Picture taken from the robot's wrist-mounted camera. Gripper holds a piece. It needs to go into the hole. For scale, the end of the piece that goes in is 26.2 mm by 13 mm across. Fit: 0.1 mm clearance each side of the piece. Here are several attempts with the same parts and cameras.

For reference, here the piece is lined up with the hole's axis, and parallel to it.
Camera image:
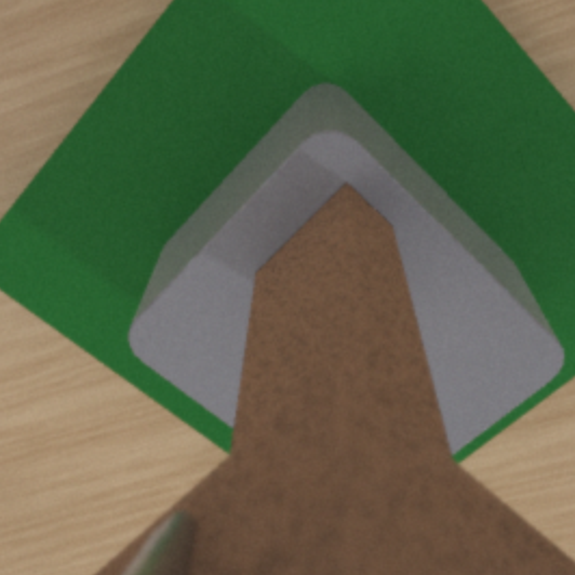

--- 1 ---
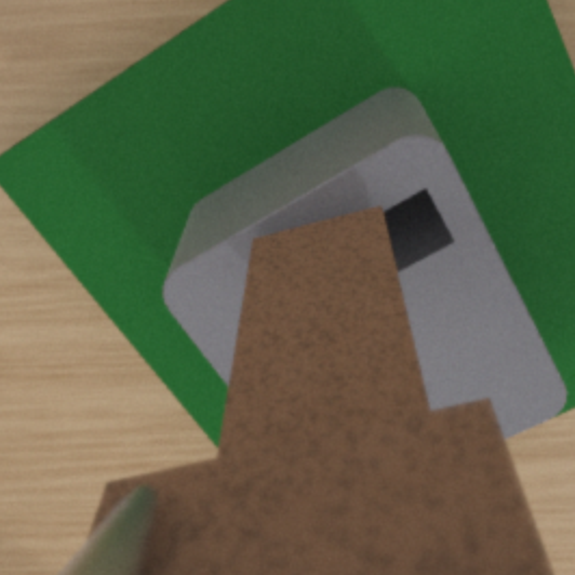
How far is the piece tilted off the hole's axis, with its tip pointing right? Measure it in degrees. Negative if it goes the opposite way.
0

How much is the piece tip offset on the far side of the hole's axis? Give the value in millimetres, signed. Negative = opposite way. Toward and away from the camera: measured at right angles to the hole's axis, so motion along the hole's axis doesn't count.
-1.9

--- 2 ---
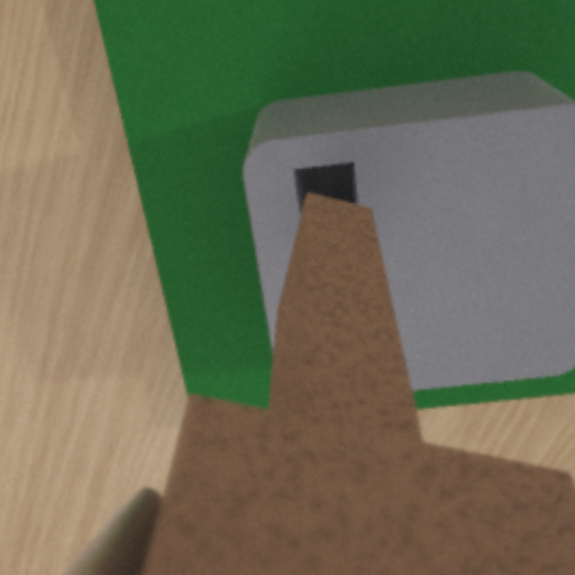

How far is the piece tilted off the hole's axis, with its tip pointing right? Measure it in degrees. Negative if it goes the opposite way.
0

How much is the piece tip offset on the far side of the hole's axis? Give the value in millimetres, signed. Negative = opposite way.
0.9
